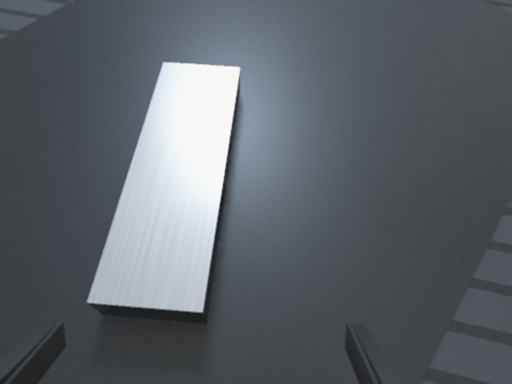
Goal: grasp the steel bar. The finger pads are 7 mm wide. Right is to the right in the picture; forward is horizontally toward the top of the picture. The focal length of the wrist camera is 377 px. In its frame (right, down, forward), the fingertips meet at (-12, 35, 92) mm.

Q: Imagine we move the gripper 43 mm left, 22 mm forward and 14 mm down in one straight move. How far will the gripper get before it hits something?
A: All the way
